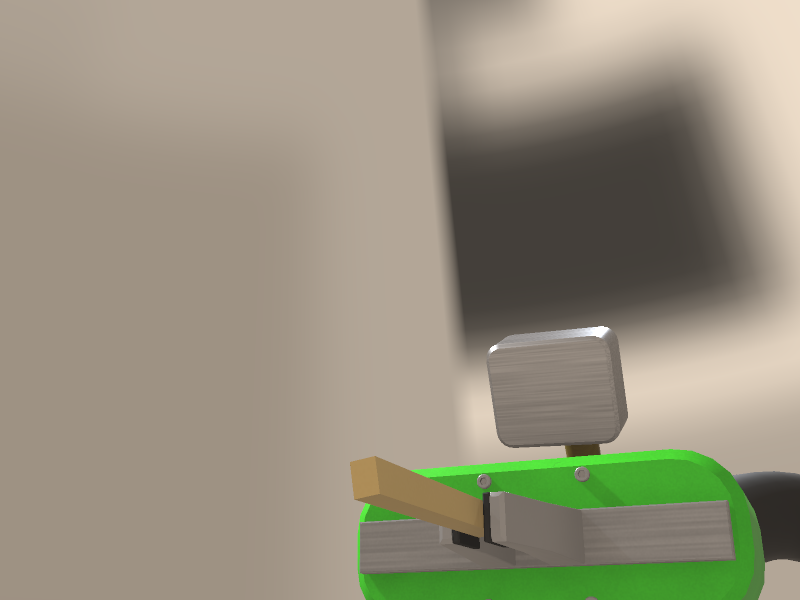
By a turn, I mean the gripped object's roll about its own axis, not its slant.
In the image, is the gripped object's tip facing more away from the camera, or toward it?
Toward
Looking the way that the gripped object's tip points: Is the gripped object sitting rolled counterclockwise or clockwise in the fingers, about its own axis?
Clockwise
